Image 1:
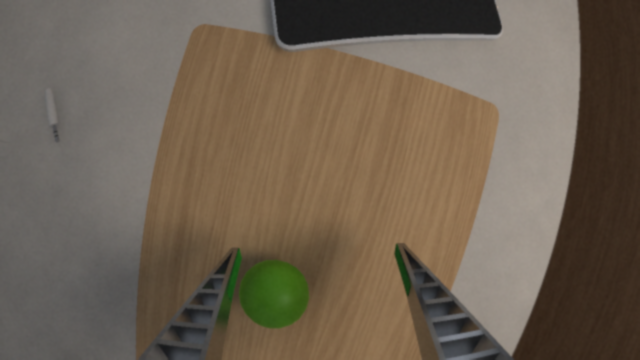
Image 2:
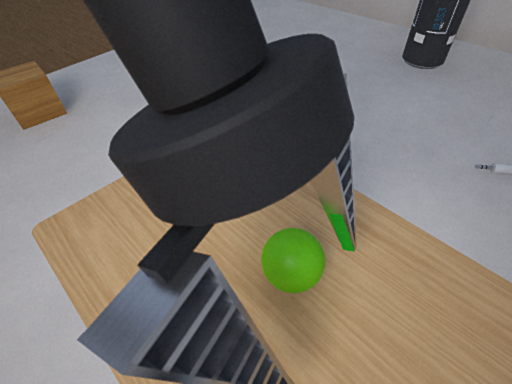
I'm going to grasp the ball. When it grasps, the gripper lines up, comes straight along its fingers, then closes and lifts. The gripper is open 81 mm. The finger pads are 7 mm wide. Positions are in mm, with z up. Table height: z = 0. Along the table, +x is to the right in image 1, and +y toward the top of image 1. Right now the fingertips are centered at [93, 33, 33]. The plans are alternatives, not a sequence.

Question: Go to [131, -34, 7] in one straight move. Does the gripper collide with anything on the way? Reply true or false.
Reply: true

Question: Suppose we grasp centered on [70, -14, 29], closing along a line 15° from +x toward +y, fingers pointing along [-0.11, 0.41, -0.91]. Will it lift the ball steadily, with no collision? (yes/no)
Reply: no

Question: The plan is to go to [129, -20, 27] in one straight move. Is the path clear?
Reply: No

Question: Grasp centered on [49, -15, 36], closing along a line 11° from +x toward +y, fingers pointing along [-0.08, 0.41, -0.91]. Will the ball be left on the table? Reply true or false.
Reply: true

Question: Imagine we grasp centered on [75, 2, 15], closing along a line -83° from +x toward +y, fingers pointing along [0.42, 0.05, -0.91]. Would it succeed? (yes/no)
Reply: yes

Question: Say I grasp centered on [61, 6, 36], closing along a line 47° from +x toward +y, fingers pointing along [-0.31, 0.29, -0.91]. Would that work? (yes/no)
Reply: no
